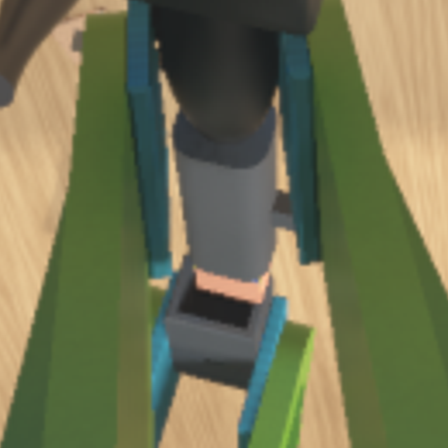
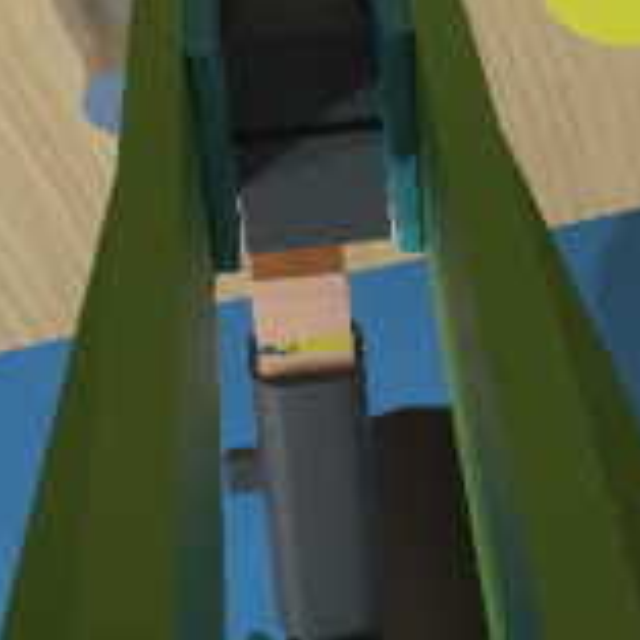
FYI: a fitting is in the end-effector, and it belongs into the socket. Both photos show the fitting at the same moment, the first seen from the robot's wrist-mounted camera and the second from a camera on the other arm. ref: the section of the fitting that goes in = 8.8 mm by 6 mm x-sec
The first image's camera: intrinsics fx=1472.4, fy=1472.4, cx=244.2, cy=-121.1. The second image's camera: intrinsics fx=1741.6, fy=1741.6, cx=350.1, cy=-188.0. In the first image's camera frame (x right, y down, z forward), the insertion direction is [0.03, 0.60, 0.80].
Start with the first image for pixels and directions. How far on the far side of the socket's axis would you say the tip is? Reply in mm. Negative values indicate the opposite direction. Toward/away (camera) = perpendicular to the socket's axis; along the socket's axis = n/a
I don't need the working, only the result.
0.4
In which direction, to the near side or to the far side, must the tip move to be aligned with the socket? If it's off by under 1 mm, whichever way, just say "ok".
ok
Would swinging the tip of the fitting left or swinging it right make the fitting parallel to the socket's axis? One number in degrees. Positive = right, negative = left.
0
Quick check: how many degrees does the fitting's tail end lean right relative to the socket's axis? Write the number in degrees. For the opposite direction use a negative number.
0
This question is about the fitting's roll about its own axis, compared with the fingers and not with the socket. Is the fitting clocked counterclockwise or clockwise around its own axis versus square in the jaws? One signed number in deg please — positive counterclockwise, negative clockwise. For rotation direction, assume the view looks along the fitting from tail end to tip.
-20
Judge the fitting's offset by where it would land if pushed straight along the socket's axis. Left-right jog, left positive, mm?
2.5 mm
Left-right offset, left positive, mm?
-2.5 mm
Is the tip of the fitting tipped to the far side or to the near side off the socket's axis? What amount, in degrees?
0 degrees
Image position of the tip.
(235, 275)
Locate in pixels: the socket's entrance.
(218, 295)
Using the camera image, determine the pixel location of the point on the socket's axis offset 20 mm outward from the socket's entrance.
(212, 237)
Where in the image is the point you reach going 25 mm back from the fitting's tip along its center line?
(229, 197)
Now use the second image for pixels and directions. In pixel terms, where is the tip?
(296, 257)
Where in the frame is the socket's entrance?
(316, 214)
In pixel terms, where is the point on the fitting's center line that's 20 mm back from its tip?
(313, 421)
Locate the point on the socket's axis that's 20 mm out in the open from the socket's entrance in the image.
(333, 384)
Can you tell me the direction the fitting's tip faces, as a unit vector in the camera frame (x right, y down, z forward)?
[-0.07, -0.91, -0.42]
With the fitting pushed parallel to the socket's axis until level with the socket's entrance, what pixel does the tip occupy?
(291, 208)
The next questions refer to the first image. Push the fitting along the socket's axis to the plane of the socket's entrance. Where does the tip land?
(236, 290)
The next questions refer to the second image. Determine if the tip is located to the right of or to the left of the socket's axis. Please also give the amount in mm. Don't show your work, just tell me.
2.2 mm left
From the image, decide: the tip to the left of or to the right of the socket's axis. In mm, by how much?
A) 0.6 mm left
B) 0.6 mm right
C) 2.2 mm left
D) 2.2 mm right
C
